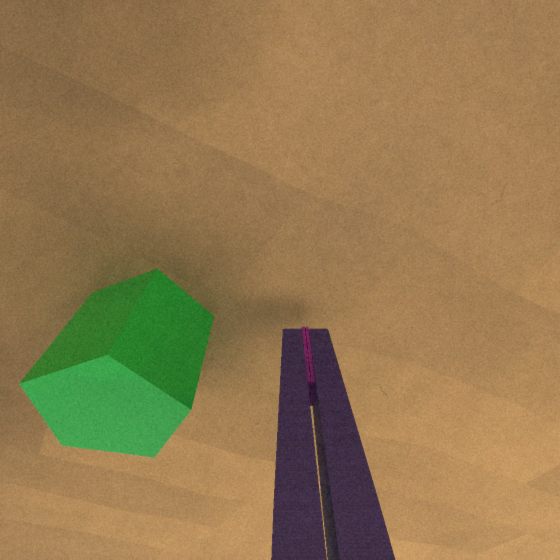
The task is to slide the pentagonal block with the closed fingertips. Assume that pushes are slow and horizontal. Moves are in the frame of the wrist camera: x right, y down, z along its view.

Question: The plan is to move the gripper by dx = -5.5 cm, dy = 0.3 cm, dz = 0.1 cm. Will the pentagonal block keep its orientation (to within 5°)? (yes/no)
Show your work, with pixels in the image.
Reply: The push goes from (304, 337) to (153, 346).
In the image, it goes mostly left.
The center of mass is at (134, 359). Projected to the push's height, it's at (140, 347).
The push's line passes through the center of mass.
Pushing left, through the center of mass, slides it with almost no turn.
Answer: yes

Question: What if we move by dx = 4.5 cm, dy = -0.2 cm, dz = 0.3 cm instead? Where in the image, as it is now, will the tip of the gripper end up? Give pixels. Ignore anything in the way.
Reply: (425, 329)
